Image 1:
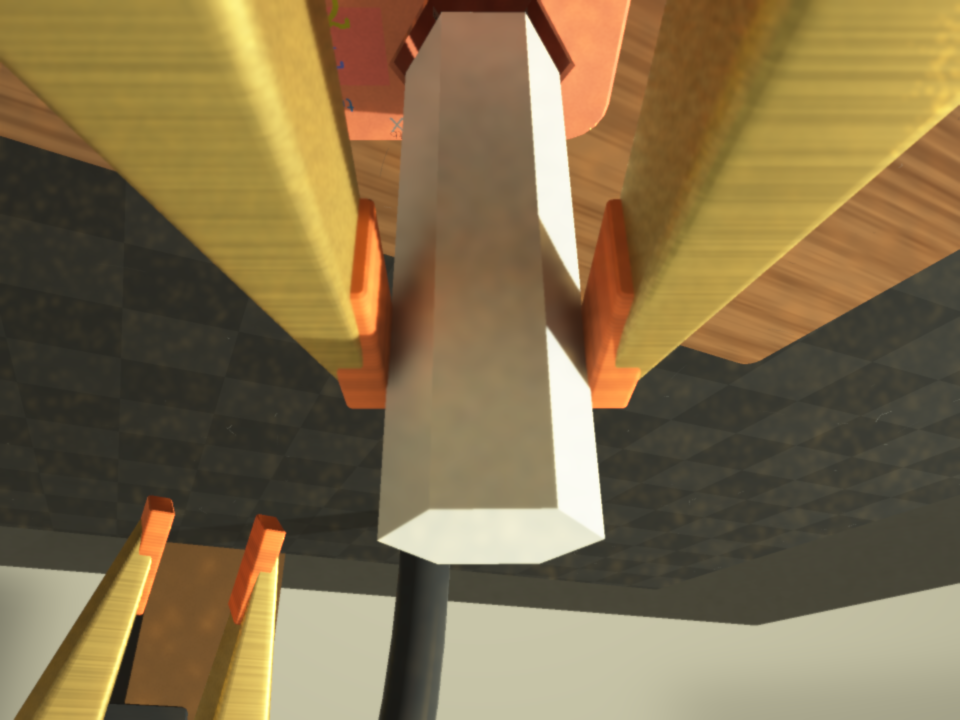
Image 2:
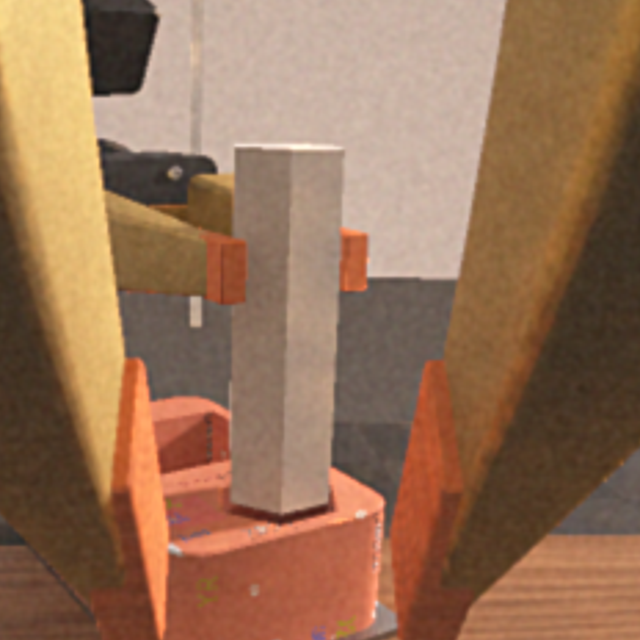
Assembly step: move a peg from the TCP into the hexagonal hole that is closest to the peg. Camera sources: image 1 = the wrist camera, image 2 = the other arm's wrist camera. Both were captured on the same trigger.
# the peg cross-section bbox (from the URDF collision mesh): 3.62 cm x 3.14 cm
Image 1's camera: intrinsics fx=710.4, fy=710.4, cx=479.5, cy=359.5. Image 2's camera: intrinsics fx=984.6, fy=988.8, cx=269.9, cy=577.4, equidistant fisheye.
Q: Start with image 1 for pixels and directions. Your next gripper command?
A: It's lined up and straight, so slide it straight in.
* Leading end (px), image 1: (482, 73)
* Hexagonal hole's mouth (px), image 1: (482, 65)
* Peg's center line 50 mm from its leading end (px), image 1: (485, 239)
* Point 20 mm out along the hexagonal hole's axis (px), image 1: (482, 125)
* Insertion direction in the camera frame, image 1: [-0.01, -0.87, 0.49]
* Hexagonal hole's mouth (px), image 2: (277, 497)
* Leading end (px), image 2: (278, 491)
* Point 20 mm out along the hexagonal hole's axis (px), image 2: (278, 440)
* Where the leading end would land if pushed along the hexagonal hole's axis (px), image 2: (278, 497)
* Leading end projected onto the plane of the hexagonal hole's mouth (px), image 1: (482, 66)
